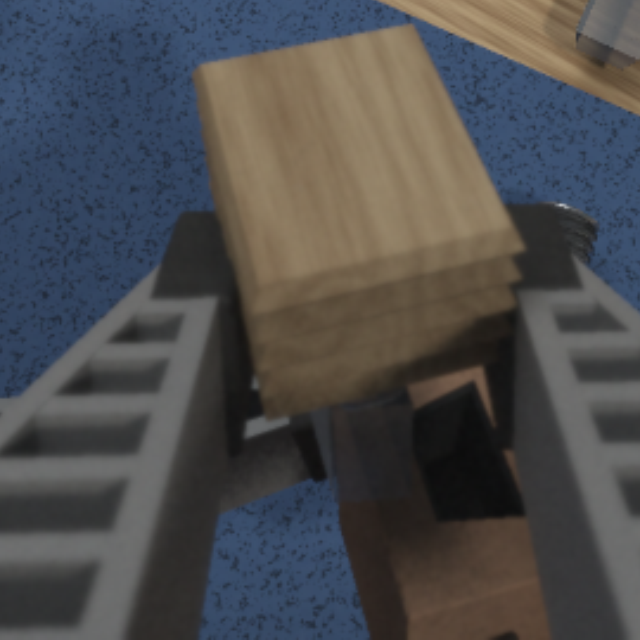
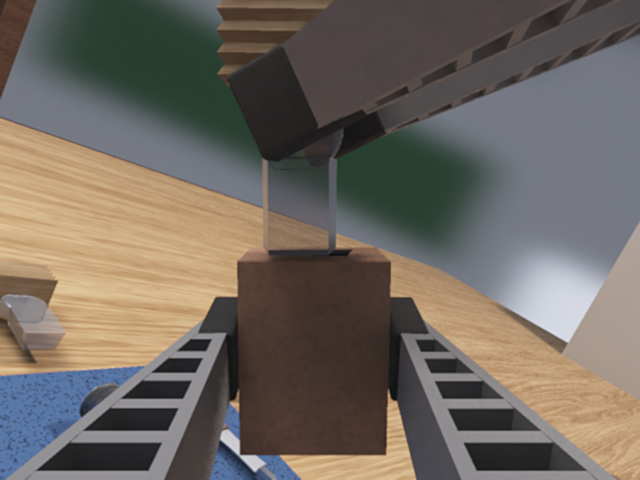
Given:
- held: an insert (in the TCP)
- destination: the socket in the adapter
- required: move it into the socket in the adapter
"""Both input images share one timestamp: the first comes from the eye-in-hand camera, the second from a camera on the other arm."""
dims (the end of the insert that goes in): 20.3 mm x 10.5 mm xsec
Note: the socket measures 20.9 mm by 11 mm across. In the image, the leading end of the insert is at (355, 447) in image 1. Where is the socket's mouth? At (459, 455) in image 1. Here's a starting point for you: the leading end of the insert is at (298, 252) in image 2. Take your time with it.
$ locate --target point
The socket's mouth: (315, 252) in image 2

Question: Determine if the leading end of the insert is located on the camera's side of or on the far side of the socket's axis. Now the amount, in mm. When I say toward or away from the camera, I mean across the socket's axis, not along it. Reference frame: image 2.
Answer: Camera's side, 14.6 mm
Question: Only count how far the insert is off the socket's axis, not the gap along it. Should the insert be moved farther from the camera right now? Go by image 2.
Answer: Yes
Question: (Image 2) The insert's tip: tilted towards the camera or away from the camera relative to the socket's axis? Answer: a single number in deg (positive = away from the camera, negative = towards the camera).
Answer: 0
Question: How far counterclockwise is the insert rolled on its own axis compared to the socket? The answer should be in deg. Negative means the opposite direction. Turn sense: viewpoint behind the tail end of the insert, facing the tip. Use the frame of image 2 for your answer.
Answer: 0
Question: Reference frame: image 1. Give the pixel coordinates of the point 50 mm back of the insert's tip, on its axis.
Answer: (347, 226)
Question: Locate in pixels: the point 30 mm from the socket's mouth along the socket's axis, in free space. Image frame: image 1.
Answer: (470, 337)
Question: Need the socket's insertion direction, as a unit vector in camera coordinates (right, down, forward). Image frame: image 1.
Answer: [0.00, 0.74, 0.67]
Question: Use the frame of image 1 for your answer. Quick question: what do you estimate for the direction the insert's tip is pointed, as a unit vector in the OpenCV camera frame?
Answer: [0.01, 0.74, 0.67]
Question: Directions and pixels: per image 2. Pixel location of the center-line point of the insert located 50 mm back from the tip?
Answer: (299, 58)
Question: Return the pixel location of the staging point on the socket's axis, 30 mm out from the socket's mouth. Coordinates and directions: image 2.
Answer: (316, 150)
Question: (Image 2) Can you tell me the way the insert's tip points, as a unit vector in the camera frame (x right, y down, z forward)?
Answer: [-0.01, 0.99, 0.12]
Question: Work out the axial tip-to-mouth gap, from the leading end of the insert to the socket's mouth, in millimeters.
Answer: 2.0 mm
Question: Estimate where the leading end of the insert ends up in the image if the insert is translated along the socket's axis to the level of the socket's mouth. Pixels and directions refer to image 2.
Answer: (298, 260)
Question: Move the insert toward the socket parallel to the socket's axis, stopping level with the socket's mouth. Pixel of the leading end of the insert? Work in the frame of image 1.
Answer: (356, 454)
